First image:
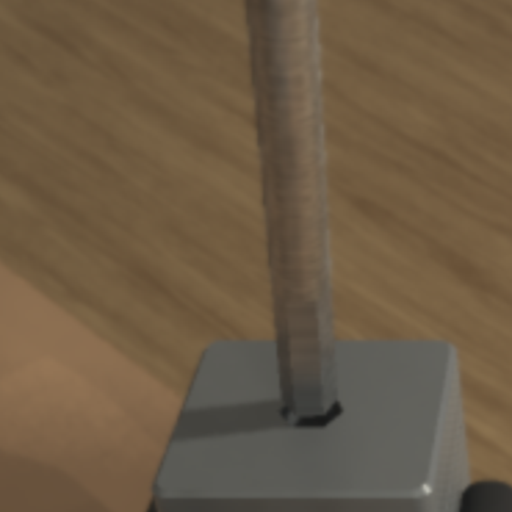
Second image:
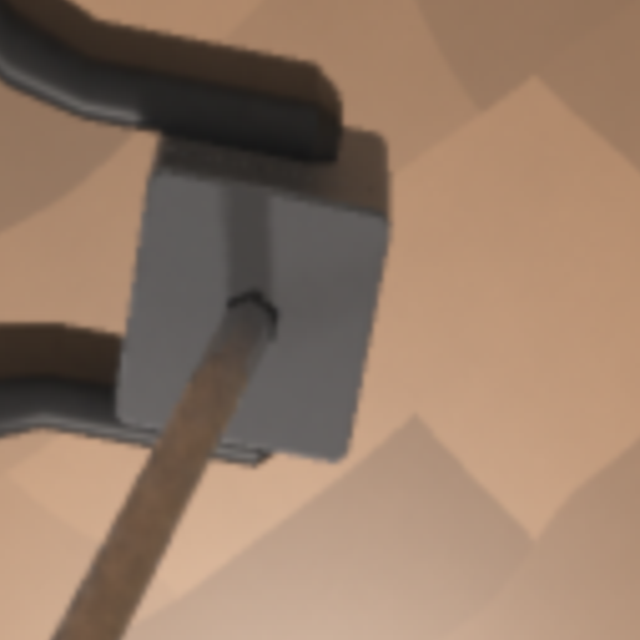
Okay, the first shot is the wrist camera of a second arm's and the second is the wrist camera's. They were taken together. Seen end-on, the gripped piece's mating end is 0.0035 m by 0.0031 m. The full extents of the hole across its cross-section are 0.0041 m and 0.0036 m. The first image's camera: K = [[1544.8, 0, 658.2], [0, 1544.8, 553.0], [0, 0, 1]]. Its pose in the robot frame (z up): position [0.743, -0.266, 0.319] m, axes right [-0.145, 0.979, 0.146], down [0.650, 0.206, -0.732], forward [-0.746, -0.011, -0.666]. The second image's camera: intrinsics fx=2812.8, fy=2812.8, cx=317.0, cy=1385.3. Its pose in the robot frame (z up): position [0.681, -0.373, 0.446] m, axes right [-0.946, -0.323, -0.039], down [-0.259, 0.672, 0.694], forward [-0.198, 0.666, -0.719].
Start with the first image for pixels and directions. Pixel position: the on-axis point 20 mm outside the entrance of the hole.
(257, 125)
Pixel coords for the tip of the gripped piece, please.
(309, 401)
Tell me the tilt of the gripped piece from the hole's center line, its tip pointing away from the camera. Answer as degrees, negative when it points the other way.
+10
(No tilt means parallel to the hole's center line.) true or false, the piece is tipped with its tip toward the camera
false
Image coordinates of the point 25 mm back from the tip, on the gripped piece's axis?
(285, 62)
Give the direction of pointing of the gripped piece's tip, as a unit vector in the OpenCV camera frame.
[-0.12, 0.63, 0.76]
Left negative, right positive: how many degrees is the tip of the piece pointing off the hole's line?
-5°
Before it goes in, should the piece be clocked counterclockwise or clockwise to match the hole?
clockwise
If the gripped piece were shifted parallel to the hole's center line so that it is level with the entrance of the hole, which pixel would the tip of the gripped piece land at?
(311, 410)
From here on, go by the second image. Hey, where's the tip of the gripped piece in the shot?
(249, 323)
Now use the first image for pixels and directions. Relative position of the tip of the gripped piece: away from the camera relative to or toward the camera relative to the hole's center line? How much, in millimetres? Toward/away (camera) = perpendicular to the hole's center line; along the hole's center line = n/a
toward, 0.1 mm
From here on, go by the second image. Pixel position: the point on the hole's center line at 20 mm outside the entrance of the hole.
(241, 407)
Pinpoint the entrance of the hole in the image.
(250, 320)
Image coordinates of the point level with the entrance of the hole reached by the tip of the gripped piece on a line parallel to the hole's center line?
(249, 320)
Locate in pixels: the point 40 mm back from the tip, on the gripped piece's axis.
(119, 576)
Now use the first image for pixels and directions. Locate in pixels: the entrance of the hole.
(311, 410)
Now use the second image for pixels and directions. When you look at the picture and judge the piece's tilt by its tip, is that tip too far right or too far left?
The tip is too far right.
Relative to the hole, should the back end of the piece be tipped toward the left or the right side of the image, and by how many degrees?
Toward the right side, 9 degrees
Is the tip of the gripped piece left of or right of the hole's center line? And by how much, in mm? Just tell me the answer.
left, 0.1 mm
